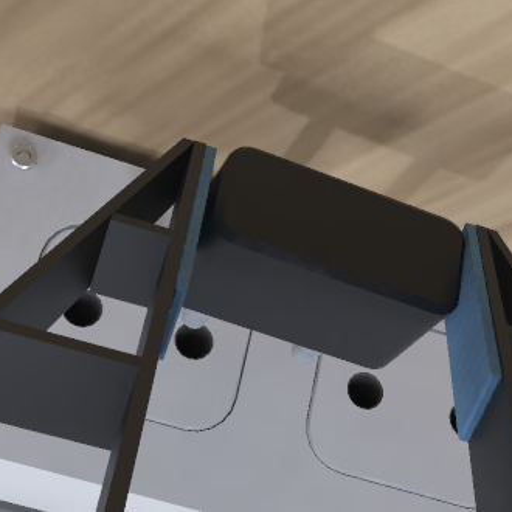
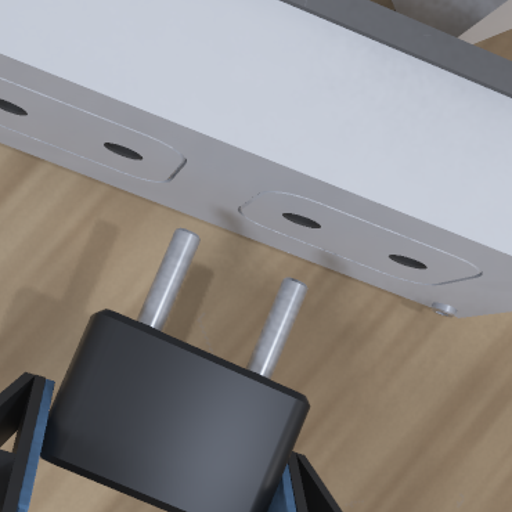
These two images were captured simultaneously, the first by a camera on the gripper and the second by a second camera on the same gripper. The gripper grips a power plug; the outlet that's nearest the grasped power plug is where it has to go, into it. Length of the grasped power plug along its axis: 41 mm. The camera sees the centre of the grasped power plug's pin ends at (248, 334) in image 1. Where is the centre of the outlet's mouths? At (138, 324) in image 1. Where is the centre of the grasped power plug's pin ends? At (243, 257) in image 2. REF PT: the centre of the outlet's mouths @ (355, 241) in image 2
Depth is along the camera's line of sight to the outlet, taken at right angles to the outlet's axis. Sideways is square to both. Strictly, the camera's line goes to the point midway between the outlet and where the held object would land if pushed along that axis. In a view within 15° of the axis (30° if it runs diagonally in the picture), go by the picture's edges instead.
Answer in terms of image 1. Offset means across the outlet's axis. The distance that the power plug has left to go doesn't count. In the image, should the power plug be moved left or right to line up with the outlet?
Left

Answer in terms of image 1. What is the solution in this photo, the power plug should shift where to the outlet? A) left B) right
A

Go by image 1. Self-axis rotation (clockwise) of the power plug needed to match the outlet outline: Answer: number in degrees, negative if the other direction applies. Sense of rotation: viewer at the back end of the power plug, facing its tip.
0

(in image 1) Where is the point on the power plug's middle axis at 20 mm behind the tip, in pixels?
(292, 286)

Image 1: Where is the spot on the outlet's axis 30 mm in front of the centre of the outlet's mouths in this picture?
(178, 246)

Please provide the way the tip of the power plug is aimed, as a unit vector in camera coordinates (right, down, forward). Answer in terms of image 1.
[-0.41, 0.51, 0.76]

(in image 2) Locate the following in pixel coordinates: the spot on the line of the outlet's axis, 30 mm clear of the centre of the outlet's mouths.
(296, 416)

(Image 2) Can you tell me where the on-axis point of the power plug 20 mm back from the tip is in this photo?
(194, 373)

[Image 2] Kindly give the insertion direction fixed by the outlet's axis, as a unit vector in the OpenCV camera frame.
[0.33, -0.94, 0.09]

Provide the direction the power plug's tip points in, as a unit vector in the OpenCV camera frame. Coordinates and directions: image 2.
[0.39, -0.92, 0.10]

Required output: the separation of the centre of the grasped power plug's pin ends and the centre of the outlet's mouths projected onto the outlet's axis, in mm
9.0

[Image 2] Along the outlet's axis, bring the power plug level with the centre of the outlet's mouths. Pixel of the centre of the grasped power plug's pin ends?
(261, 204)

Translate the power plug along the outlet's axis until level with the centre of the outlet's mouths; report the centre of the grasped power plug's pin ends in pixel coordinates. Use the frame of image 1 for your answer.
(234, 354)
